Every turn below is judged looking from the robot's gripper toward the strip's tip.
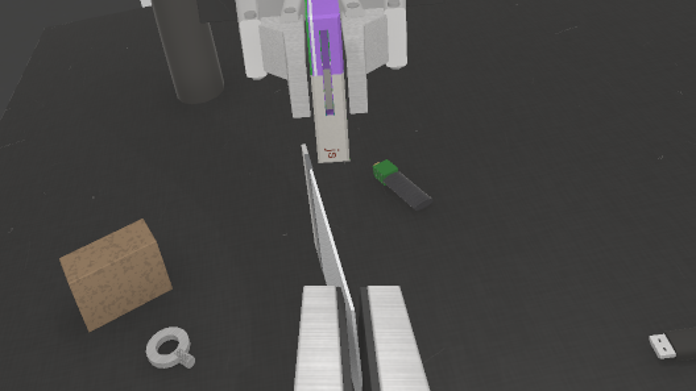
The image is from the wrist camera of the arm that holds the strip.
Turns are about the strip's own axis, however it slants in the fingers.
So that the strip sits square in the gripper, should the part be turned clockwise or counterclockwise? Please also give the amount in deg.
6° clockwise

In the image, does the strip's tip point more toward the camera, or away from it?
Away
